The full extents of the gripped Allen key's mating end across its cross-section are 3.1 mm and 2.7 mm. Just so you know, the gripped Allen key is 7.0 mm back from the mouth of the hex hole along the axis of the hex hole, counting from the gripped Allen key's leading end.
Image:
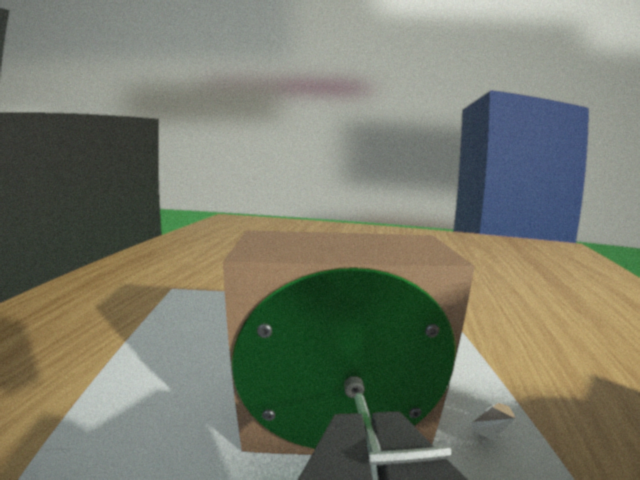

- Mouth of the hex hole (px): x=354, y=391
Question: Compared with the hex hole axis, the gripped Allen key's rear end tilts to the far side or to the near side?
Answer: Near side
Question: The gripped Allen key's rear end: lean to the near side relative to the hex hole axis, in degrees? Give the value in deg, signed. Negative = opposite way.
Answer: 22
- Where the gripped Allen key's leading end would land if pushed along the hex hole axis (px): x=356, y=385
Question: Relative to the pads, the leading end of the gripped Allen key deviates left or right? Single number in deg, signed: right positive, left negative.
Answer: 1
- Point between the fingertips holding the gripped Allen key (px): x=366, y=419
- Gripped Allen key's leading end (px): x=358, y=396
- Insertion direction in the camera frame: [-0.03, -0.25, 0.97]
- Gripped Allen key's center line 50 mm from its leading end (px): x=376, y=459
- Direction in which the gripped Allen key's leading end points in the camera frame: [0.02, 0.14, 0.99]
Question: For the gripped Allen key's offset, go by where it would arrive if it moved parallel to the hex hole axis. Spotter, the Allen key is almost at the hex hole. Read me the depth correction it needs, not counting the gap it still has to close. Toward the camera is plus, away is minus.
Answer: -2.8 mm
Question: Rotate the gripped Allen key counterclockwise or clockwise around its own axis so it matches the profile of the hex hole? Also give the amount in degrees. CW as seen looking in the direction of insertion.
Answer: Unclear from this view: probably between 36° clockwise and 3° counterclockwise. A closer look or another angle would help.
